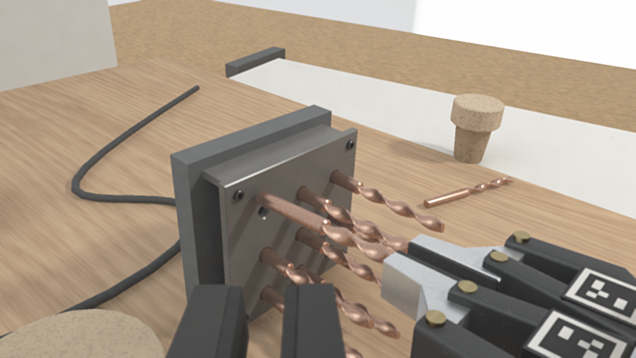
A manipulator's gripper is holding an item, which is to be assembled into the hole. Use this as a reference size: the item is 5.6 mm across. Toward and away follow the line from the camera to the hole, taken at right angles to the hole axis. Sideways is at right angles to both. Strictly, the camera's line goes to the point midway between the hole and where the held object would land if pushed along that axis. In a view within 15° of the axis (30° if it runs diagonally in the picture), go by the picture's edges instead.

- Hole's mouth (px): x=264, y=211
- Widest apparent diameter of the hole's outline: 15 px
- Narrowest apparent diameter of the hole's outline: 9 px
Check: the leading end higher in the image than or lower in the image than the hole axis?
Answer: Higher
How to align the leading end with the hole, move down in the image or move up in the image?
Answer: Down
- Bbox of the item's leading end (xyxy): [256, 191, 265, 202]
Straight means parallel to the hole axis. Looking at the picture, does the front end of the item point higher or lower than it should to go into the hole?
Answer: lower
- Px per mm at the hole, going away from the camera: 1.7
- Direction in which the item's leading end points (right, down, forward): [-0.74, -0.30, 0.60]
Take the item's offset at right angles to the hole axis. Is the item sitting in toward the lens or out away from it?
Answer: in
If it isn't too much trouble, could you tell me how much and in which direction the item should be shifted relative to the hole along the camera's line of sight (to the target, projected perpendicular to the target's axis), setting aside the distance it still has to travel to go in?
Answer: 8 mm away from the camera
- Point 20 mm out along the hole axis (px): x=301, y=233
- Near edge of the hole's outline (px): x=260, y=209
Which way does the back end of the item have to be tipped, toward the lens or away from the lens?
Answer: Away from the lens
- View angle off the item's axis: 48°
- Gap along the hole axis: 2 mm
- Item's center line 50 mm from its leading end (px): x=370, y=249
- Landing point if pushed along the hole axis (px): x=257, y=194
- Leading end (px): x=260, y=196
